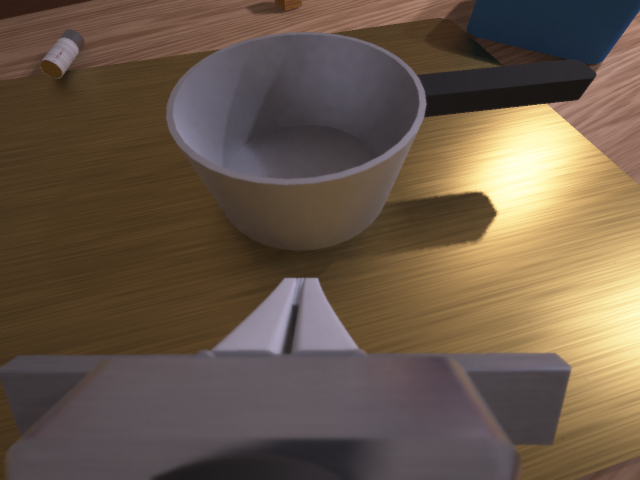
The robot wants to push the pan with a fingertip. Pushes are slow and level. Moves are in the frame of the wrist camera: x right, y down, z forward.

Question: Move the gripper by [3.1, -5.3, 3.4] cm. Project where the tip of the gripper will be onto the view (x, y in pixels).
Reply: [363, 182]

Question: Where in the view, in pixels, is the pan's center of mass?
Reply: [310, 149]

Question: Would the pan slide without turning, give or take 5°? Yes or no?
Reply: No

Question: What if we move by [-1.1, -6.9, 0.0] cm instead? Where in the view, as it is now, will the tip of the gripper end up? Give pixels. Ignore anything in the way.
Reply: [275, 129]

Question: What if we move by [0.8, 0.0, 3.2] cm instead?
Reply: [320, 282]
